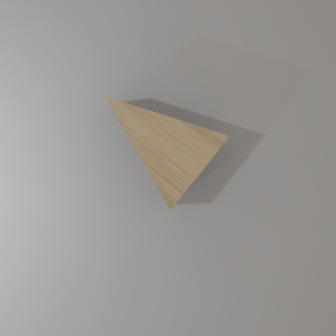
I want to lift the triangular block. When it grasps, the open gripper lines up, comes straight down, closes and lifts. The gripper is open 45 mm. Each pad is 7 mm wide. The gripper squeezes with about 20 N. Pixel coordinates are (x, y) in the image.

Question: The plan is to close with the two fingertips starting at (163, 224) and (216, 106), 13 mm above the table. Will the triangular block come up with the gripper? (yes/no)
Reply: yes
